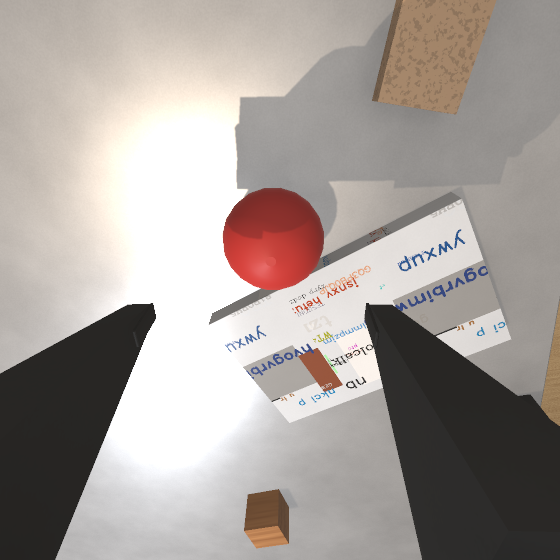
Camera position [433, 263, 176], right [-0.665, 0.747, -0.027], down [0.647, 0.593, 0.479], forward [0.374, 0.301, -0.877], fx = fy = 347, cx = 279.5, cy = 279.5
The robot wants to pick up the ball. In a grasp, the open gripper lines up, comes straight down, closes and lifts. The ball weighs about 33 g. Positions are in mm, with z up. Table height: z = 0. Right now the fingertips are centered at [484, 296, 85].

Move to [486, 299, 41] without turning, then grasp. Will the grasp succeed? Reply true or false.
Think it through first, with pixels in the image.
Open fingertips: [192, 260] and [346, 259]
Their height above the table: 41 mm
Way in: clear.
The fingers overlap it by 6 mm from their tips.
They meet a corner or a slope.
That's too steep for friction to hold.
Answer: false

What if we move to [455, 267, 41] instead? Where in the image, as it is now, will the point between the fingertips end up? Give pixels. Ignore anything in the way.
[257, 150]

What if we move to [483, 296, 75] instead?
[262, 293]

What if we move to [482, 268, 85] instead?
[186, 249]

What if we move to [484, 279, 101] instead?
[201, 305]
